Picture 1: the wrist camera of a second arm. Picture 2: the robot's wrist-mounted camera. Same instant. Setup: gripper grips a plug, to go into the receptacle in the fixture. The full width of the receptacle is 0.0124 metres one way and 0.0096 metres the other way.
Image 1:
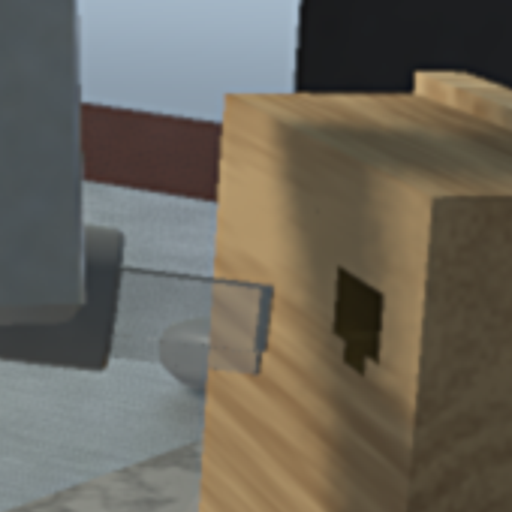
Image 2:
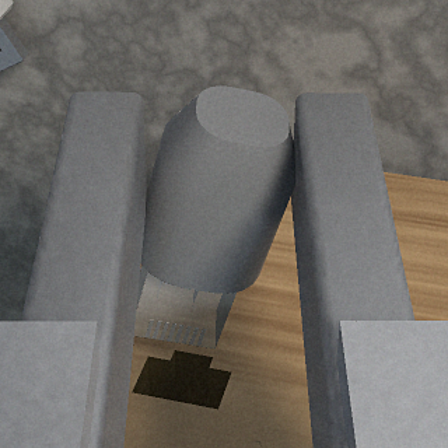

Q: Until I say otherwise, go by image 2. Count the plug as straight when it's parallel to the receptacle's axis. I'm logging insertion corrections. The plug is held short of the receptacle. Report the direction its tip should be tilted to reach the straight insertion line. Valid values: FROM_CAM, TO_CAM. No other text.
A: TO_CAM
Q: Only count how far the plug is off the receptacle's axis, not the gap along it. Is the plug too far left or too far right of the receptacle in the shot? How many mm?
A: Left, 1.0 mm
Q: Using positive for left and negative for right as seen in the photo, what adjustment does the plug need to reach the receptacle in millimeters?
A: -1.0 mm
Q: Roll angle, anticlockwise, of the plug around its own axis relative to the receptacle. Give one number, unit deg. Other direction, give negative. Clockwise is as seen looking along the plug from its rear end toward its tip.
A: 15
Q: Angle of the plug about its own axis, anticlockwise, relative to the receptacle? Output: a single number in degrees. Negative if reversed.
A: 15
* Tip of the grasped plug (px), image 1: (263, 319)
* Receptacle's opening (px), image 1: (357, 314)
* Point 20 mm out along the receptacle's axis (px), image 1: (171, 320)
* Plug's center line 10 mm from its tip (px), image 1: (164, 307)
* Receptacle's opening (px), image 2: (182, 382)
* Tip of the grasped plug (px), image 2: (173, 323)
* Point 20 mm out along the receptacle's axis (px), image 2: (179, 270)
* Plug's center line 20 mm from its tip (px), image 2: (207, 223)
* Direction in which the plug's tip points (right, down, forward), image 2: [-0.25, 0.71, 0.66]
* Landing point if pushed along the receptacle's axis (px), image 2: (174, 380)
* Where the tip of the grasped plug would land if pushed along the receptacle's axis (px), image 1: (361, 316)
